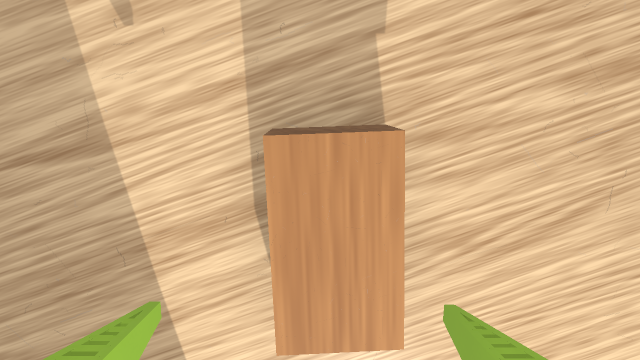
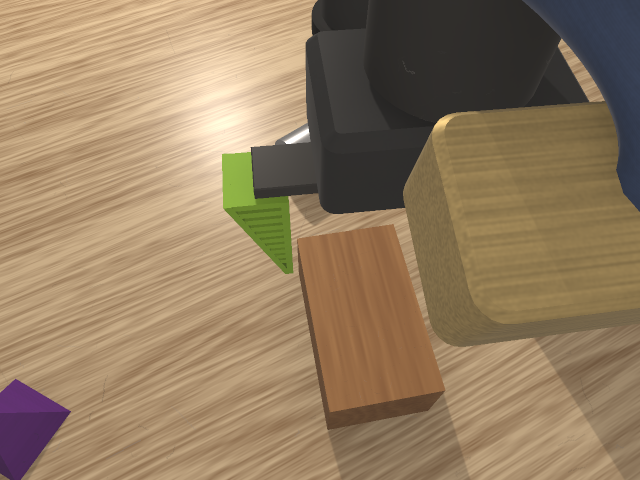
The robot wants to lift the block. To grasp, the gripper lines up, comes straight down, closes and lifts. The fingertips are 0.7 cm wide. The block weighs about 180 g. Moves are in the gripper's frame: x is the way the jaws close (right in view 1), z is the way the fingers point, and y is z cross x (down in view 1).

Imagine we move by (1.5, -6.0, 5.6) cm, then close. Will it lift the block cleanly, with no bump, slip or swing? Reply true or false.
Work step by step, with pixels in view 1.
Open fingertips: (228, 138) and (447, 143)
Their height above the table: 2.4 cm
Way in: clear.
The fingers overlap it by 2.2 cm from their tips.
Width at the pads: 6.1 cm
Once gripped, the pads press on it head-on.
Weight: about 180 g
Center of mass: (334, 232), 4.7 cm horizontally from the middle of where it's gripped
The pads can hold that.
Answer: true

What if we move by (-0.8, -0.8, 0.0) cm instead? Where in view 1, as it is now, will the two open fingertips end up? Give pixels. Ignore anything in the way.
(138, 288) and (424, 291)

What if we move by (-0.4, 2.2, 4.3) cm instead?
(186, 307) and (402, 309)

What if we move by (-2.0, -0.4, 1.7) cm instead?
(125, 278) and (383, 281)

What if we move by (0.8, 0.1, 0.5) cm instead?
(185, 306) and (458, 308)

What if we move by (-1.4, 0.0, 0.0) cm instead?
(123, 309) and (407, 311)

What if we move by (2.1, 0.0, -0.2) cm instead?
(217, 313) and (500, 315)

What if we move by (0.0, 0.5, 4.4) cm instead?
(193, 272) and (413, 275)
